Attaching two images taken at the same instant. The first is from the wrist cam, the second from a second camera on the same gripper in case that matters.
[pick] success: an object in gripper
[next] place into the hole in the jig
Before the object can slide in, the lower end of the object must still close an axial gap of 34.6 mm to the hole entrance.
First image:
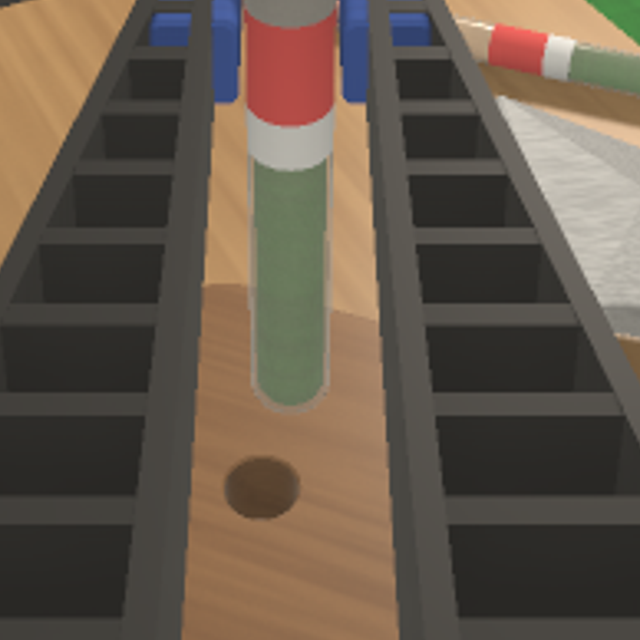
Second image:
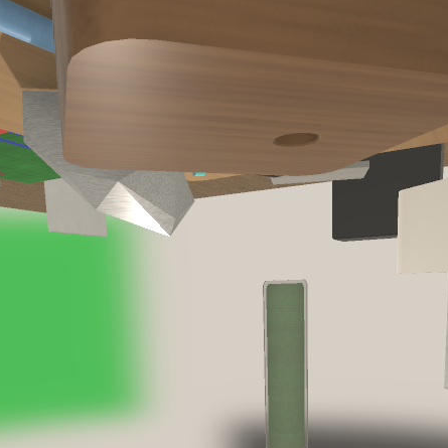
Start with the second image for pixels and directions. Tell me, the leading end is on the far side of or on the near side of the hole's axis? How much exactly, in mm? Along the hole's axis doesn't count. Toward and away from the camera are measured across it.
13.2 mm to the near side

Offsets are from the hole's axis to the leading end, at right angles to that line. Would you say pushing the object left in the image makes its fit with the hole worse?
Yes

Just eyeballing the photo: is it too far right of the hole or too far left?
It's too far left.
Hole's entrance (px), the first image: (261, 486)
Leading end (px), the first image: (290, 386)
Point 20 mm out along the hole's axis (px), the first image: (260, 391)
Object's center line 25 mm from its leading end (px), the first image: (290, 243)
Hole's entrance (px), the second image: (296, 140)
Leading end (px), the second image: (284, 280)
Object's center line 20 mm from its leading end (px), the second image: (285, 363)
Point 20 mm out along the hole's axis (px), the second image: (297, 222)
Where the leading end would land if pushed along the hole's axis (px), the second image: (283, 124)
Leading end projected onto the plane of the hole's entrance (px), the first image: (290, 560)

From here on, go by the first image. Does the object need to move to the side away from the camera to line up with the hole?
Yes

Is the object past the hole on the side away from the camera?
No
